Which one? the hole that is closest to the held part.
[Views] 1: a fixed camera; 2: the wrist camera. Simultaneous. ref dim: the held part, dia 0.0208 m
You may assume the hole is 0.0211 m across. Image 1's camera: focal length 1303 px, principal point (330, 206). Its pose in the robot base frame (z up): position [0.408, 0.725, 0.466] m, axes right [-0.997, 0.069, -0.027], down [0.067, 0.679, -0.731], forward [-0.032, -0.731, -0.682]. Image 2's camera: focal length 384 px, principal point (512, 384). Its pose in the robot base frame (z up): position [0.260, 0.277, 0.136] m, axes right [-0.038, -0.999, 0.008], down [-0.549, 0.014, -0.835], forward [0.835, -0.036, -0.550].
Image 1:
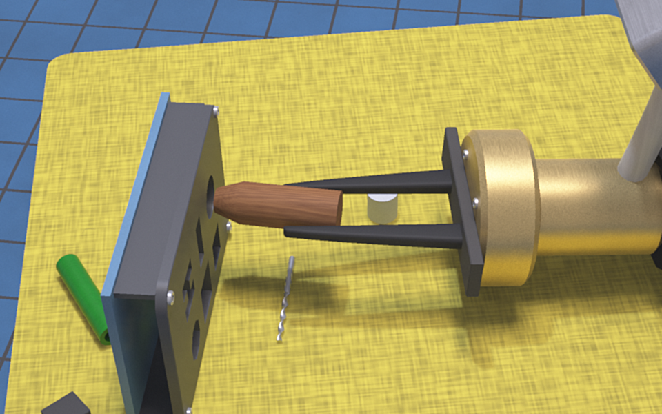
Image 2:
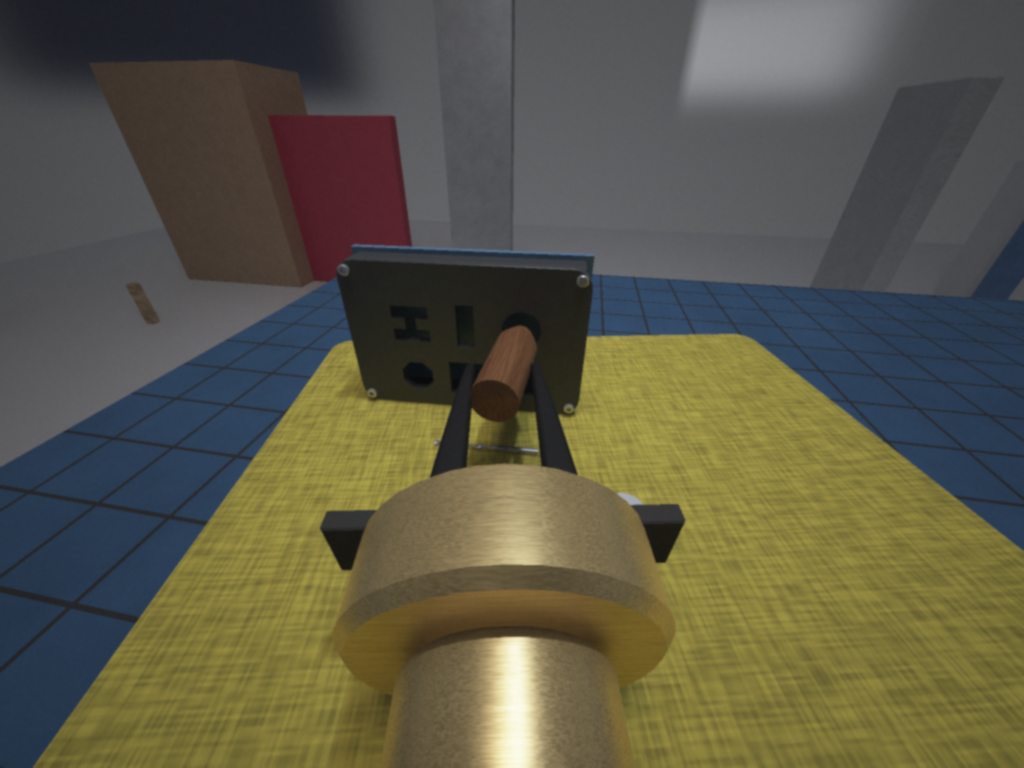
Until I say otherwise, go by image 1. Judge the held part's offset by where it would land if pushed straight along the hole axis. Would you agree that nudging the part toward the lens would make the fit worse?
No

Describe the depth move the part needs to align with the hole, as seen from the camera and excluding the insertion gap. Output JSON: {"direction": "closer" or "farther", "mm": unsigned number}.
{"direction": "closer", "mm": 1}

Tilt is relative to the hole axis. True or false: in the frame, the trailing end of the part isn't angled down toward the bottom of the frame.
False

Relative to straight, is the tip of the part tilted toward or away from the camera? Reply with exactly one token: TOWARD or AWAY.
AWAY

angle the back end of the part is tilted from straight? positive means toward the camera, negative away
+3.1°

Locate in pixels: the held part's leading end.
(216, 200)

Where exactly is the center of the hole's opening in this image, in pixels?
(210, 197)

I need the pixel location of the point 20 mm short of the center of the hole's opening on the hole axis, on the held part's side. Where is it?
(252, 198)

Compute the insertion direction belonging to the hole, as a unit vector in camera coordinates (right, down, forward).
[-1.00, -0.04, 0.08]

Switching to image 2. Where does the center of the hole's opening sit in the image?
(521, 330)

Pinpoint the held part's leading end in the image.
(520, 336)

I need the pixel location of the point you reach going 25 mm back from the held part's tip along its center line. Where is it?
(511, 359)

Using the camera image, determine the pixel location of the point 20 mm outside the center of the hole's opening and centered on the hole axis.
(517, 348)

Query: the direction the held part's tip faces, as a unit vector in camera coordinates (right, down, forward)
[0.20, -0.54, 0.82]

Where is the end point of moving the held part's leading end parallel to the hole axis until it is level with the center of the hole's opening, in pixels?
(521, 333)

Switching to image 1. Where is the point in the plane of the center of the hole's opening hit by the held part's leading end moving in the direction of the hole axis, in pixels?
(210, 199)

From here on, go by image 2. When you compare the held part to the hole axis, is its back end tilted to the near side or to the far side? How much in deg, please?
1.3 degrees to the far side

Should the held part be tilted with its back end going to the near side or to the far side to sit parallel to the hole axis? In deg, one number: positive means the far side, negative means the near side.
-1.3

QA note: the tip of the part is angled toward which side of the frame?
Right

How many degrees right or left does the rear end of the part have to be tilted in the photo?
4.4° right.
